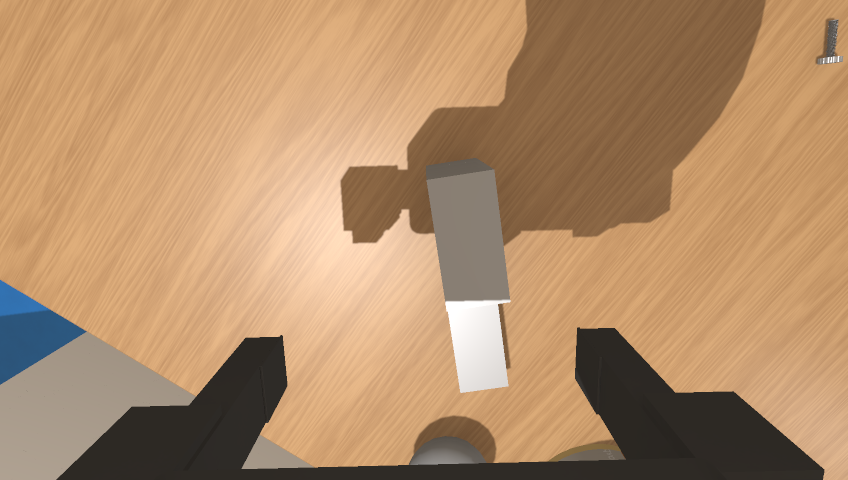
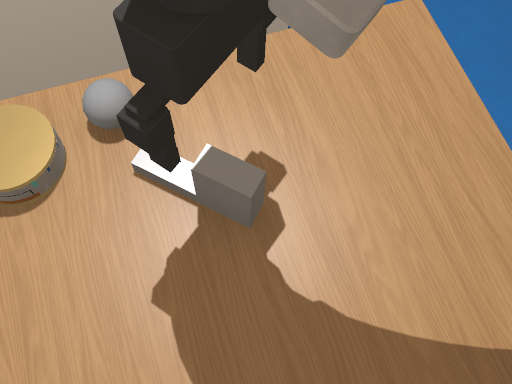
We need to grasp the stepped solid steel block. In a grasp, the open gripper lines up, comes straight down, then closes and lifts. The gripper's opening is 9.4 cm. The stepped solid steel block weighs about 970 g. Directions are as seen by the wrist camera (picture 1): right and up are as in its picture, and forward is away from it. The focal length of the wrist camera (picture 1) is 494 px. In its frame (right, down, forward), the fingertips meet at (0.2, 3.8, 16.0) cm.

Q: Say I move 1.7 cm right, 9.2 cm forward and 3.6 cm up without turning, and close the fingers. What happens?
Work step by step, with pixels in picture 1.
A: Open fingertips: (368, 245) and (553, 240)
Their height above the table: 1.2 cm
Way in: clear.
The fingers overlap it by 5.6 cm from their tips.
Width at the pads: 2.8 cm
Once gripped, the pads press on it about 5° from head-on.
Weight: about 970 g
Center of mass: (466, 251), 0.0 cm horizontally from the middle of where it's gripped
The pads can hold that.
Answer: It's held firmly, and lifts cleanly.

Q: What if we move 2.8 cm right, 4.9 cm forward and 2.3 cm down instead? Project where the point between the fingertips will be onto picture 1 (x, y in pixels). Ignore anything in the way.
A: (494, 383)

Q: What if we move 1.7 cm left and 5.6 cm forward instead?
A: (390, 326)
